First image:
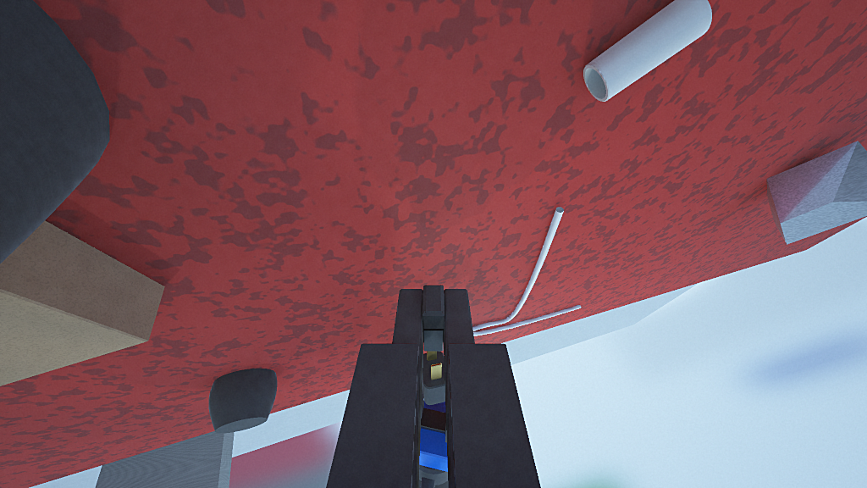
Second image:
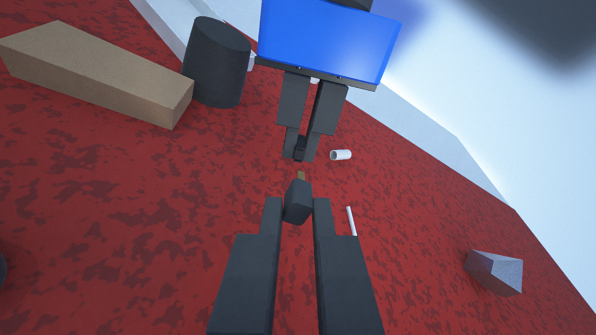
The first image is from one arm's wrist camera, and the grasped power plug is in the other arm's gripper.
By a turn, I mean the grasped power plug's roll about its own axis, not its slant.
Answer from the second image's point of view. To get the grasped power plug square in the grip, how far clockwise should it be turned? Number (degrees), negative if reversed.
-24
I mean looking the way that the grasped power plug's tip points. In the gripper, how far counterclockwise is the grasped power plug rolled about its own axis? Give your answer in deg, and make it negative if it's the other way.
-24
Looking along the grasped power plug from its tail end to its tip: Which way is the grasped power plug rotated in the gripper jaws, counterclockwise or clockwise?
clockwise
